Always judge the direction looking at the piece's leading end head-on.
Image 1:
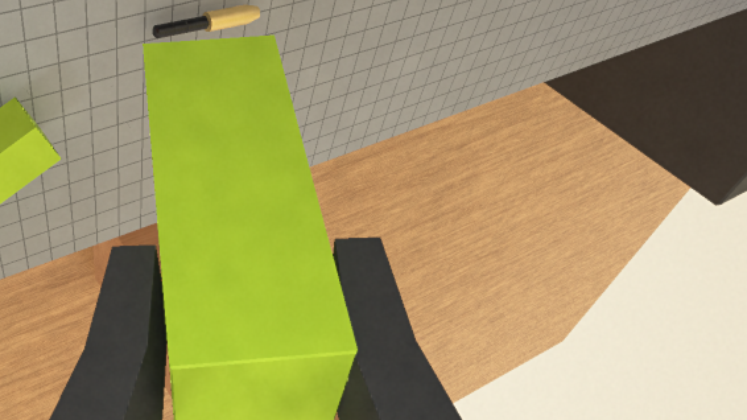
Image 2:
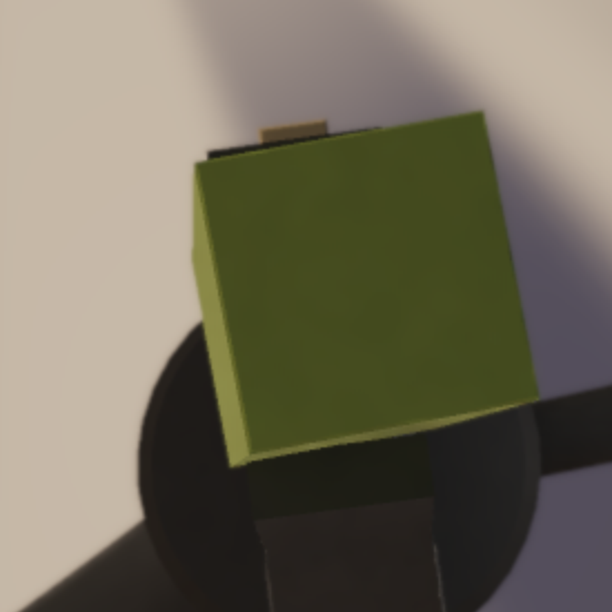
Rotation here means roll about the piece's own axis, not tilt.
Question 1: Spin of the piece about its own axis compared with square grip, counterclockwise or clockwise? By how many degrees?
Counterclockwise, 4 degrees
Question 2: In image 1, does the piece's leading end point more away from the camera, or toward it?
Away
